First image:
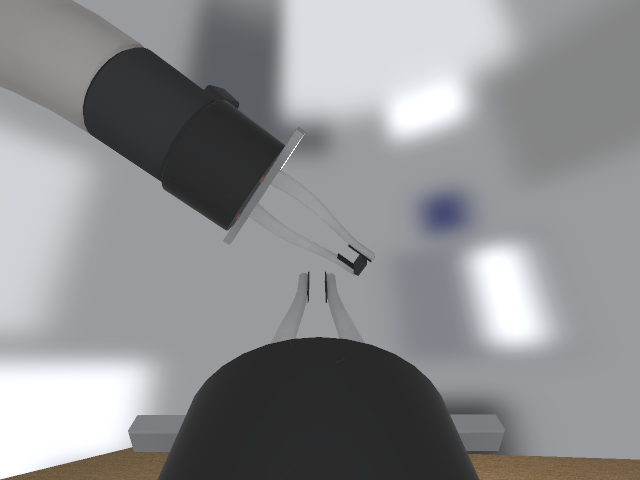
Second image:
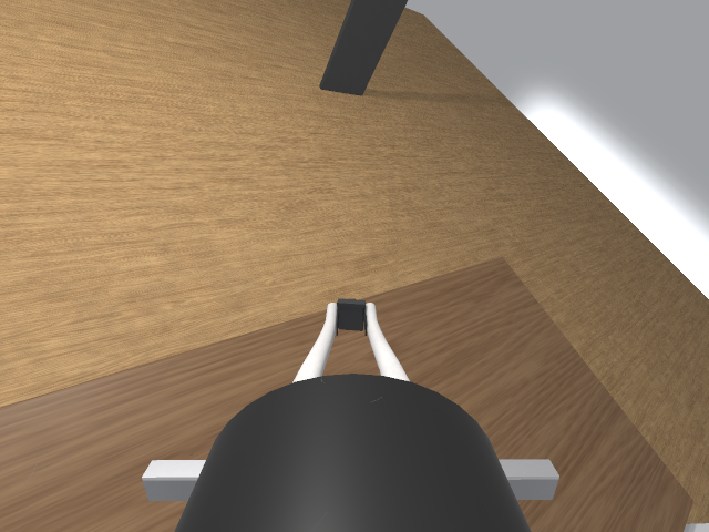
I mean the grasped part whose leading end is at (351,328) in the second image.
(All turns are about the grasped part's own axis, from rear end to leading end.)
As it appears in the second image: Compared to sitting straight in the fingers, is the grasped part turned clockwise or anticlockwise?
Clockwise

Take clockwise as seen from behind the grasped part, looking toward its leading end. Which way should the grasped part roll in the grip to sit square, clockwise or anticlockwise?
Anticlockwise
